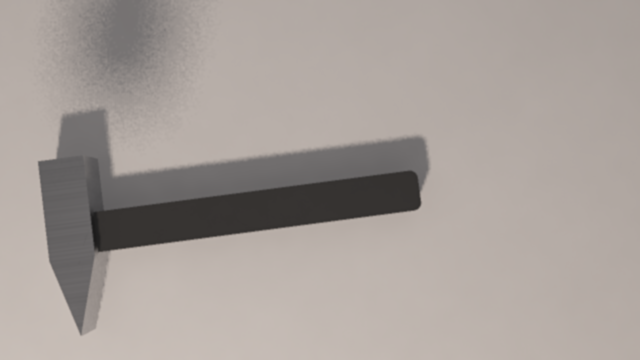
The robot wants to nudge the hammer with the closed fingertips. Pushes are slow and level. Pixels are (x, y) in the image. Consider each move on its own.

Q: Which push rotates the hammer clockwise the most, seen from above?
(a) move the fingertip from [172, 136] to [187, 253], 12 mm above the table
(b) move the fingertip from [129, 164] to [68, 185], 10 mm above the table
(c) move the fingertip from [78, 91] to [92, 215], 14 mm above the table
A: (a)

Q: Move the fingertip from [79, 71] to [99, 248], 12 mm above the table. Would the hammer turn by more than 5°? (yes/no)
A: no

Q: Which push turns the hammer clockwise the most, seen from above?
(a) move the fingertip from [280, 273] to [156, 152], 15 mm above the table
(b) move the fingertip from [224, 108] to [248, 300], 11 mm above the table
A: (b)
